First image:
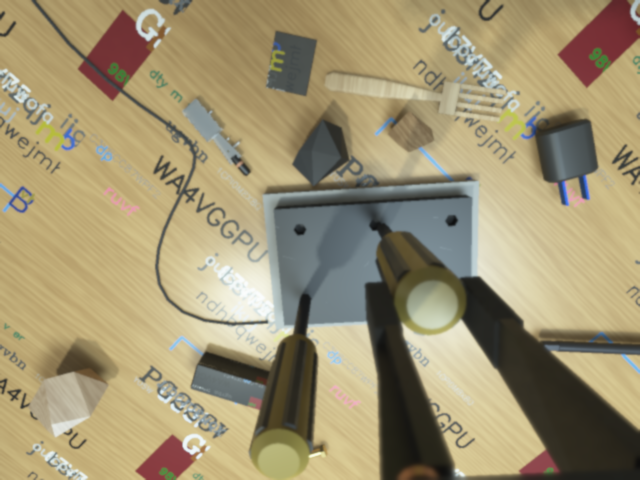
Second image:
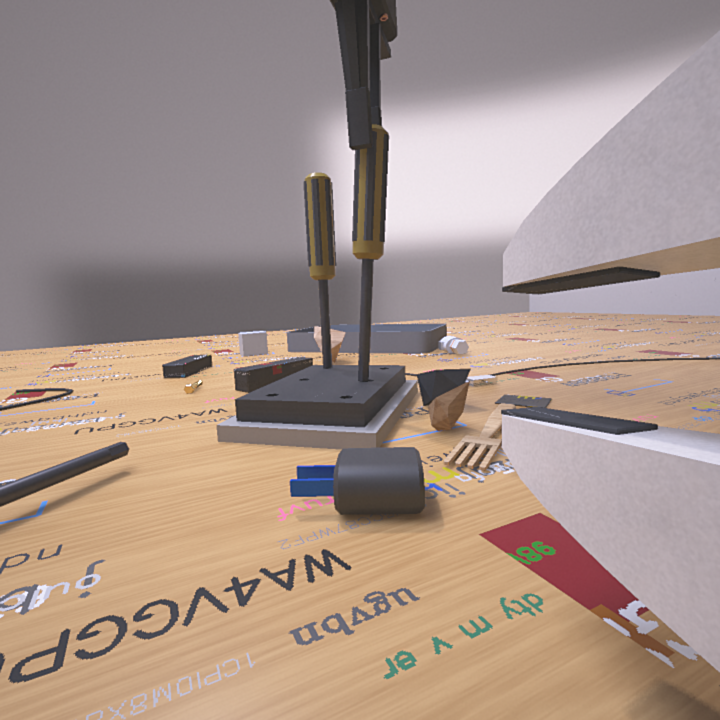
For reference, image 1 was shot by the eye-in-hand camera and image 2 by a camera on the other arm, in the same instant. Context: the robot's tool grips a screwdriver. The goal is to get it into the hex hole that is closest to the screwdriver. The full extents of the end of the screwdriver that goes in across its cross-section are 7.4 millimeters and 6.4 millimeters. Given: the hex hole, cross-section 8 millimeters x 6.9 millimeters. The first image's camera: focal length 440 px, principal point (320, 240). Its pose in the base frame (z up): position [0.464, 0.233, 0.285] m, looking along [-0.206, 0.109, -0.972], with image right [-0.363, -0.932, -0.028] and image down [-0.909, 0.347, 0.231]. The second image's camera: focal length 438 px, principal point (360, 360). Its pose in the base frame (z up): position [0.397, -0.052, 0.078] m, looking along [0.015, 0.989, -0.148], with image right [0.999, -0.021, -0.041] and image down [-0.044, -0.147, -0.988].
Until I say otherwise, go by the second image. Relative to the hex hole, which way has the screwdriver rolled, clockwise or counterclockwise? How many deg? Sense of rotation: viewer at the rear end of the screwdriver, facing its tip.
6 degrees counterclockwise
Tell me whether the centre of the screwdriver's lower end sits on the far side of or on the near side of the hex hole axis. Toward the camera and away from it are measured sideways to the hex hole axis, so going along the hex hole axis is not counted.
Near side
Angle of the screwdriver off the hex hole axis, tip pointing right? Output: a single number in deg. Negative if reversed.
-4
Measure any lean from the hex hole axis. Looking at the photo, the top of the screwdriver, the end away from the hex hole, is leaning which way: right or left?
right
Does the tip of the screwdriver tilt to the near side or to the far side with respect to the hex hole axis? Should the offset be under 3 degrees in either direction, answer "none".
none
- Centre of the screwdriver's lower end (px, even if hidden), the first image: (382, 228)
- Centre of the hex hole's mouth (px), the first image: (375, 225)
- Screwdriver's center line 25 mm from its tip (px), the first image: (386, 234)
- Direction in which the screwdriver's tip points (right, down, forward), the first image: [0.05, -0.16, 0.99]
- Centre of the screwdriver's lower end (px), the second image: (363, 380)
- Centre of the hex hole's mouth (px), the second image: (368, 380)
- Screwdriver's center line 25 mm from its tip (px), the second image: (364, 342)
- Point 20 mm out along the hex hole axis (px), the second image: (367, 350)
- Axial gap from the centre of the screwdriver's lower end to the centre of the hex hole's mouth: 0.6 mm
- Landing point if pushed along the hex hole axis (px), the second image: (363, 381)
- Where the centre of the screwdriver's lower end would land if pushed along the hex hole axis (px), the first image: (382, 228)
